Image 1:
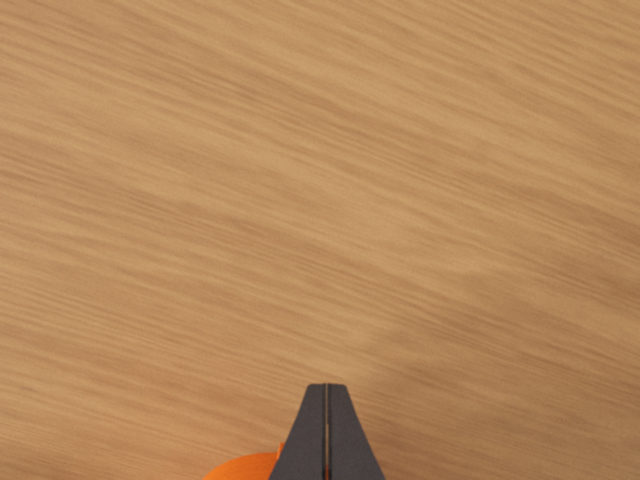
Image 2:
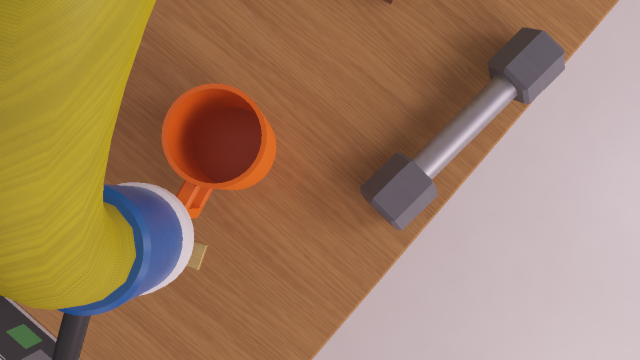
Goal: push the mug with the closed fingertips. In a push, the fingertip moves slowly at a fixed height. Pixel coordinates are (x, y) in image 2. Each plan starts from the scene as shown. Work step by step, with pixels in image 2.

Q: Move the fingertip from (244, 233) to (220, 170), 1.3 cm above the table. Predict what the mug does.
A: Center of mass: (221, 149)
Looking along the push, its line passes 1.0 cm left of the center of mass.
Pushing on the left turns it clockwise.
Answer: It slides, and turns clockwise by about 30° (seen from above).

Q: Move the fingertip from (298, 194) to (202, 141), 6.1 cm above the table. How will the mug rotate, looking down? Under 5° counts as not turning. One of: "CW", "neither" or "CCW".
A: Center of mass: (221, 149)
Looking along the push, its line passes 0.1 cm left of the center of mass.
That leaves almost no lever to turn it.
Answer: neither
